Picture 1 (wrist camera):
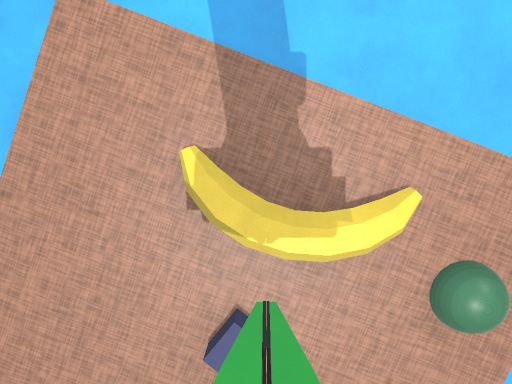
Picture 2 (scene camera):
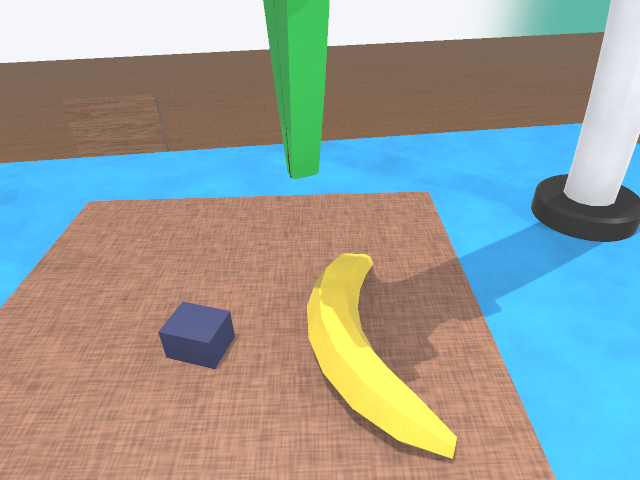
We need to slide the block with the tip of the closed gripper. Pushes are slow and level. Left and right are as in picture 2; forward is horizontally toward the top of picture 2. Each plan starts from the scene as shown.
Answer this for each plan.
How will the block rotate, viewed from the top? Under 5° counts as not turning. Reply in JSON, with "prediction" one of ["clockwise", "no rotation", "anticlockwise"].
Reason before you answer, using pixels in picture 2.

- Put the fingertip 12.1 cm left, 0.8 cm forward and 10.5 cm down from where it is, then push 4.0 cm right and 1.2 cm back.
Center of mass: (198, 334)
Path: (131, 315) to (185, 327)
The line of the push goes through the center of mass.
That leaves almost no lever to turn it.
Answer: {"prediction": "no rotation"}

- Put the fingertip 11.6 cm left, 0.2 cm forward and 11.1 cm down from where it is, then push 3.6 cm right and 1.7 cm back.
Center of mass: (198, 334)
Path: (137, 327) to (185, 345)
Looking along the push, its line passes 1.0 cm right of the center of mass.
Pushing on the right turns it counterclockwise.
Answer: {"prediction": "anticlockwise"}

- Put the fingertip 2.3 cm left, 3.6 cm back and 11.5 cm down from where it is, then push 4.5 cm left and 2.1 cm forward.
Center of mass: (198, 334)
Path: (272, 376) to (205, 350)
Looking along the push, its line passes 0.5 cm left of the center of mass.
Pushing on the left turns it clockwise.
Answer: {"prediction": "clockwise"}

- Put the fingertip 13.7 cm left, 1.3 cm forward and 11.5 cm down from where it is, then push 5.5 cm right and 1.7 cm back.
Center of mass: (198, 334)
Path: (113, 321) to (186, 337)
The line of the push goes through the center of mass.
That leaves almost no lever to turn it.
Answer: {"prediction": "no rotation"}

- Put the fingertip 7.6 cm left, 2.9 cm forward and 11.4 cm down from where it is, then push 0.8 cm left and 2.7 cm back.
Center of mass: (198, 334)
Path: (206, 302) to (185, 329)
Looking along the push, its line passes 1.3 cm right of the center of mass.
Pushing on the right turns it counterclockwise.
Answer: {"prediction": "anticlockwise"}

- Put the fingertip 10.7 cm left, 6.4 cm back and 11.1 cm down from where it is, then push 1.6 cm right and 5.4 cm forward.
Center of mass: (198, 334)
Path: (113, 413) to (169, 339)
Looking along the push, its line passes 1.6 cm left of the center of mass.
Pushing on the left turns it clockwise.
Answer: {"prediction": "clockwise"}

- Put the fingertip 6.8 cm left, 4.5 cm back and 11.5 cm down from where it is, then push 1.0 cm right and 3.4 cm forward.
Center of mass: (198, 334)
Path: (193, 389) to (221, 344)
Looking along the push, its line passes 1.6 cm right of the center of mass.
Pushing on the right turns it counterclockwise.
Answer: {"prediction": "anticlockwise"}

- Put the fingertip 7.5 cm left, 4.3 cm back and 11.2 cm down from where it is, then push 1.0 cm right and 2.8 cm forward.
Center of mass: (198, 334)
Path: (182, 382) to (208, 346)
Looking along the push, its line passes 1.0 cm right of the center of mass.
Pushing on the right turns it counterclockwise.
Answer: {"prediction": "anticlockwise"}
